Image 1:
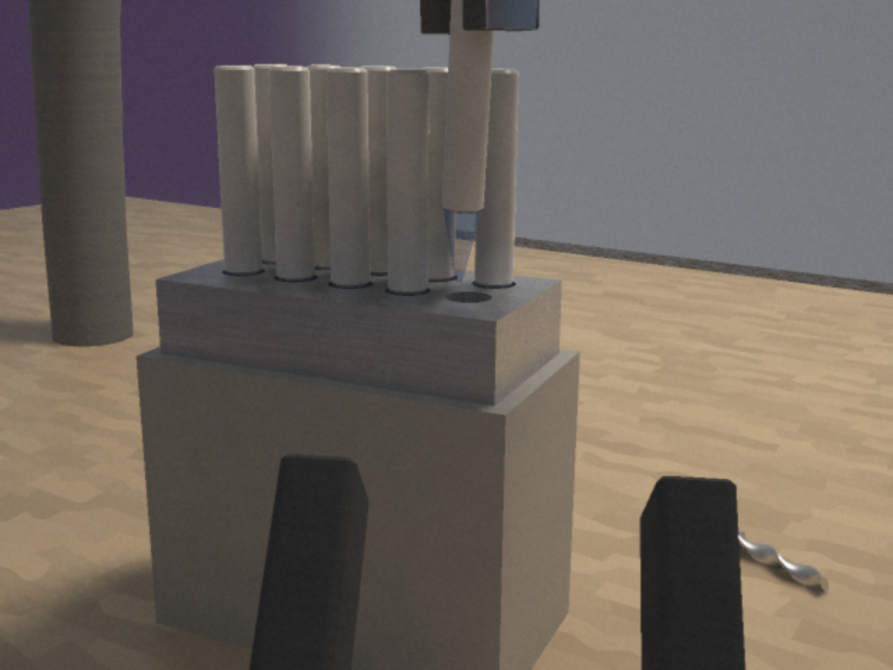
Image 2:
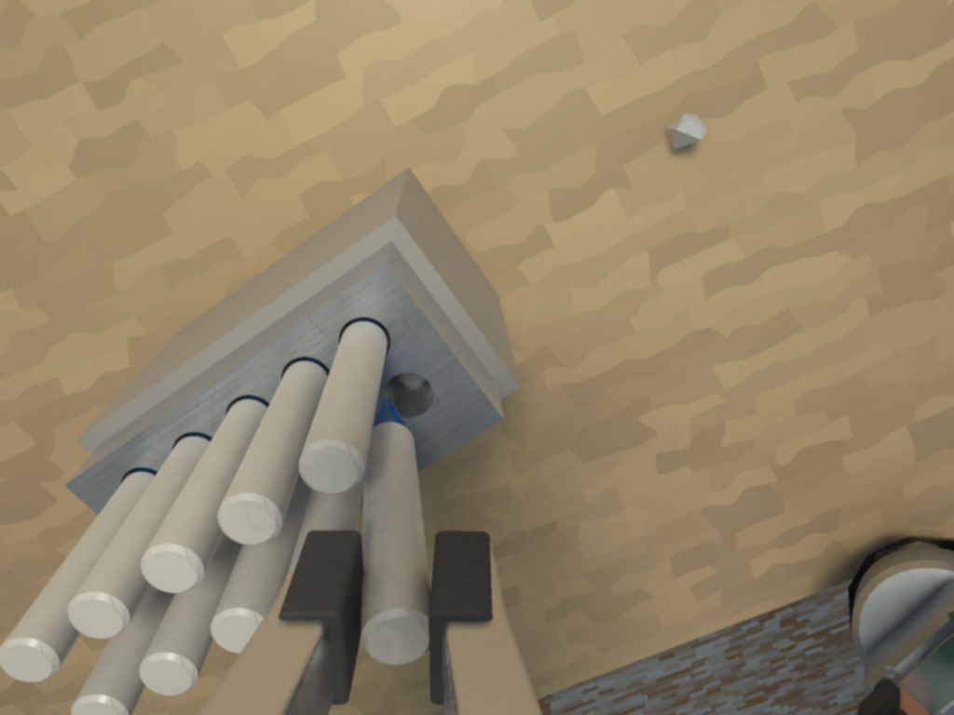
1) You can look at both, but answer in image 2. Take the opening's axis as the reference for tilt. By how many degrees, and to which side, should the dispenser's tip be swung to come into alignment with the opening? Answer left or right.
5.0 degrees, right
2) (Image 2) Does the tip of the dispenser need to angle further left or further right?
Further right
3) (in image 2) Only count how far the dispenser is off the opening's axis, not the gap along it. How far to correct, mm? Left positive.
-6 mm
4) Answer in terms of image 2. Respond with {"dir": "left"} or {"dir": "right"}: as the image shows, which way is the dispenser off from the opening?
{"dir": "left"}
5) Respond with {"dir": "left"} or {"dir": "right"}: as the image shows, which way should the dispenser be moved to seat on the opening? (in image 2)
{"dir": "right"}
